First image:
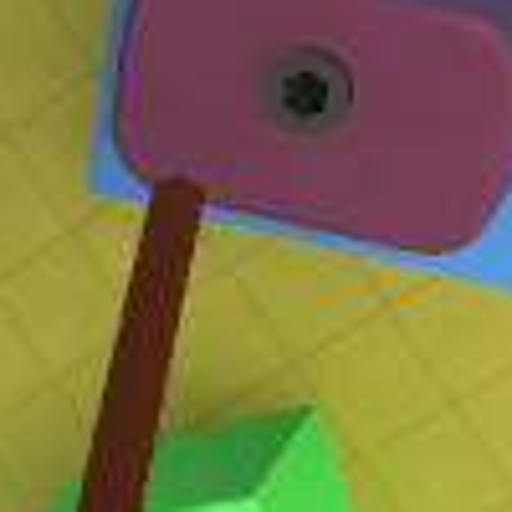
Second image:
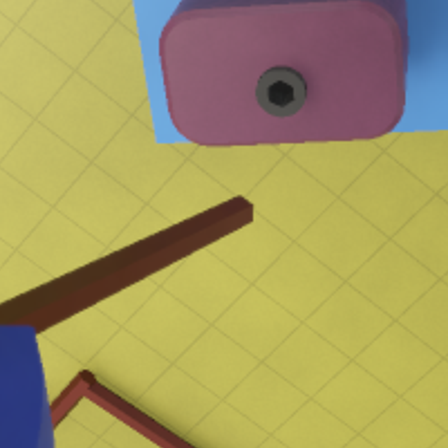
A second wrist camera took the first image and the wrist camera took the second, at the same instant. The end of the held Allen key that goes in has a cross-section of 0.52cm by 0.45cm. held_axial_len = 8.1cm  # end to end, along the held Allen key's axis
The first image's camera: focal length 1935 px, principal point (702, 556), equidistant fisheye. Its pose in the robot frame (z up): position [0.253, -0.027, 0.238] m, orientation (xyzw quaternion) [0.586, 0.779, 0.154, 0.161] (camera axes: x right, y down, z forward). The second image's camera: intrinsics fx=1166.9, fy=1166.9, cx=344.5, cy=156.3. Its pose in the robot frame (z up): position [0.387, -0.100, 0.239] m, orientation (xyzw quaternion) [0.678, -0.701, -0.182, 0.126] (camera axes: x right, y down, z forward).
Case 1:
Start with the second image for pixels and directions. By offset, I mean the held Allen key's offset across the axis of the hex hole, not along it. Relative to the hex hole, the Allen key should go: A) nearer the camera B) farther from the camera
A
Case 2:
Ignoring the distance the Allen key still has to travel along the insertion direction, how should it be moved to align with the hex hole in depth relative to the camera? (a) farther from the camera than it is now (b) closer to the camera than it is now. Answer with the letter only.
b
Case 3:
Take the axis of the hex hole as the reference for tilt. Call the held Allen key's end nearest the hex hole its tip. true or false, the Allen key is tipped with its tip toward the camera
false
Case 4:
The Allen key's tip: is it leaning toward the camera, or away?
away
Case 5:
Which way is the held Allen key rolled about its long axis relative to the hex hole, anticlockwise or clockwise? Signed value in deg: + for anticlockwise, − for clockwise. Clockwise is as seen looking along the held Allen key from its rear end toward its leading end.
-3.7
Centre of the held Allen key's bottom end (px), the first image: (178, 197)
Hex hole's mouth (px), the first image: (305, 94)
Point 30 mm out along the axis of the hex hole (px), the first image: (220, 161)
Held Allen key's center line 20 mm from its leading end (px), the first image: (145, 342)
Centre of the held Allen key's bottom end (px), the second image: (240, 211)
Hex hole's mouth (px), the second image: (280, 93)
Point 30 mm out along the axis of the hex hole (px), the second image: (258, 164)
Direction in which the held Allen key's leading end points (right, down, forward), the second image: [0.31, -0.15, 0.94]
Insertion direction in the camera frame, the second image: [0.07, -0.43, 0.90]
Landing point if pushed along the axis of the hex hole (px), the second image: (277, 97)
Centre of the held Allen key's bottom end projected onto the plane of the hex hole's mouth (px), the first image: (312, 88)
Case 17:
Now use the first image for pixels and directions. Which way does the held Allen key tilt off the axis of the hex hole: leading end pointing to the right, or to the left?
Left
